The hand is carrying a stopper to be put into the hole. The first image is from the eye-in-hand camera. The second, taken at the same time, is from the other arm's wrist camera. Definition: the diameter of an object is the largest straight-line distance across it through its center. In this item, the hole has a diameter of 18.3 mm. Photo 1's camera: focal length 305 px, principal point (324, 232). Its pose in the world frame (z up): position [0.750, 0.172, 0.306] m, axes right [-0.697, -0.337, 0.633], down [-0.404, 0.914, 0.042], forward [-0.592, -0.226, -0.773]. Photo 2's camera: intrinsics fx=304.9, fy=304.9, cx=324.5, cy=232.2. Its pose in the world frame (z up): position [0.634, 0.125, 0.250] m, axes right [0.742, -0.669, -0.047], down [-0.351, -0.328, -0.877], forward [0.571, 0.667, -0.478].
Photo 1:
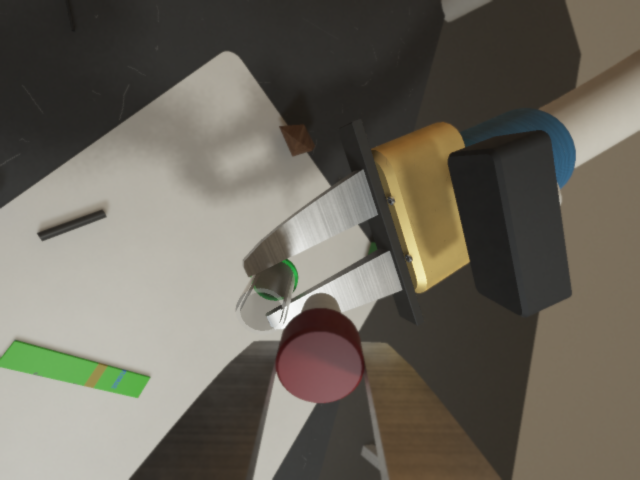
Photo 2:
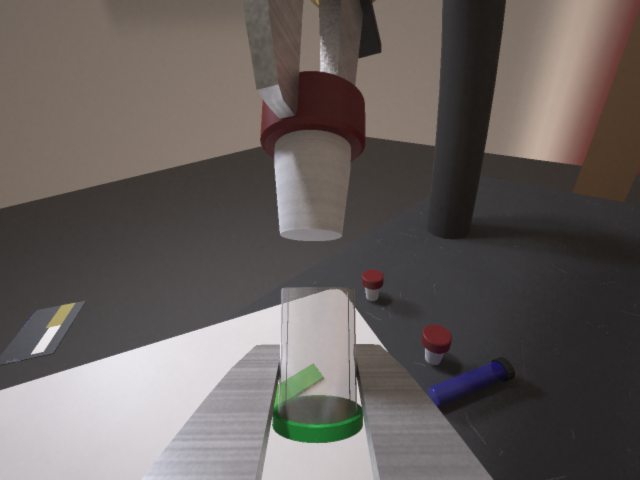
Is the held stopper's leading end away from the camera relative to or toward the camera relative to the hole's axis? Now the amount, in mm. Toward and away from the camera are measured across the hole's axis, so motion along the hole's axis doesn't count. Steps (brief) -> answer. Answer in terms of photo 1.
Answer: Photo 1: tip at (321, 309), hole at (261, 311)
Photo 2: tip at (311, 235), hole at (318, 288)
Let g be the gap along the axis, d the offset away from photo 1's camera, and s the offset to the right in photo 1
s ≈ 23.1 mm
In photo 1 it looks -8.1 mm out along the axis: 0.53 g + 0.84 d - 0.14 s = -8.1
In photo 2 it looks 11.7 mm out along the axis: 1.0 g - 0.02 d + 0.03 s = 11.7
Solving: g = 10.8 mm, d = -12.6 mm
Answer: Toward, 12.6 mm
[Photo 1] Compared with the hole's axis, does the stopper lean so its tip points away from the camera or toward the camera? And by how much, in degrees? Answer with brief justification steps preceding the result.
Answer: If it were straight, the stopper would be seen about 30° from end-on
It's seen about 29° from end-on
Its tail end leans 30 - 29 = 1° toward the camera, so its tip points away from the camera
Answer: Away, 1 deg
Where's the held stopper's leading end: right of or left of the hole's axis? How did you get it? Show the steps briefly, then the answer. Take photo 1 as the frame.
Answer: Tip at (321, 309), hole at (261, 311)
Gap along the axis ≈ 10.9 mm
Pushed straight in, it lands at (321, 296)
Its miss has a component of 55.1 px right
Scale that way ≈ 2.39 px/mm
Offset = 55.1 / 2.39 = 23.1 mm
Answer: Right
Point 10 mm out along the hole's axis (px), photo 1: (256, 325)
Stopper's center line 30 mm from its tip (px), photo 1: (320, 361)
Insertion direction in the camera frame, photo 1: [0.00, -0.27, 0.96]
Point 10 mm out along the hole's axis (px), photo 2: (318, 255)
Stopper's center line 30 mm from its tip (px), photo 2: (313, 115)
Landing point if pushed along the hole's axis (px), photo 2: (310, 284)
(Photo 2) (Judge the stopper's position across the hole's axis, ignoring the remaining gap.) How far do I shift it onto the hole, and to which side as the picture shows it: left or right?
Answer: 2.0 mm to the right
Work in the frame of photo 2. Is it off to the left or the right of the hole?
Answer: left
